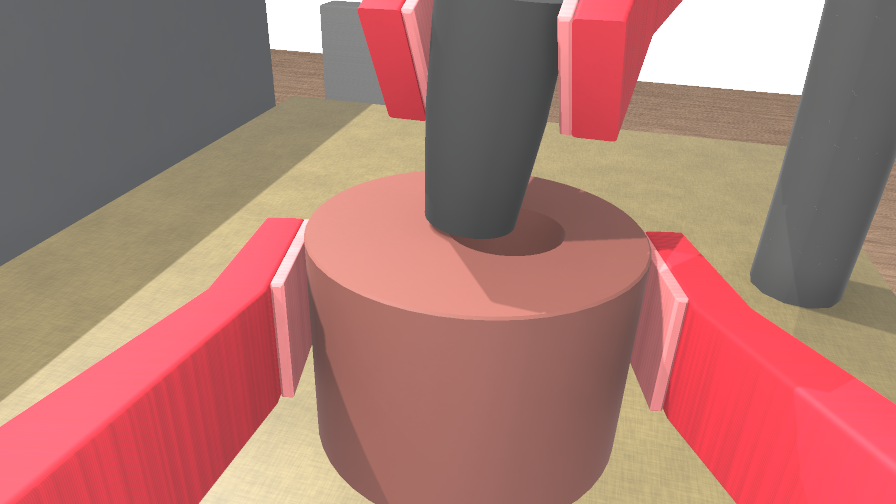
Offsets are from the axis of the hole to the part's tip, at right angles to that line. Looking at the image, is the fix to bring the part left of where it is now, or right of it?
The fix is to bring it right.

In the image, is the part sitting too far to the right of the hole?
No

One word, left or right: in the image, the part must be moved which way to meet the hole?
right

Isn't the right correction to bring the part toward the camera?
Yes

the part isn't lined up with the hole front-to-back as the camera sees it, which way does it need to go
forward, toward the camera

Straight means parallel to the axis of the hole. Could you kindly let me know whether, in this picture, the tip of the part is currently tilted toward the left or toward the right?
The tip is tilted toward the left.

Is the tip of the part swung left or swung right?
It's swung left.

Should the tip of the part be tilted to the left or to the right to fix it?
The tip should be tilted to the right.
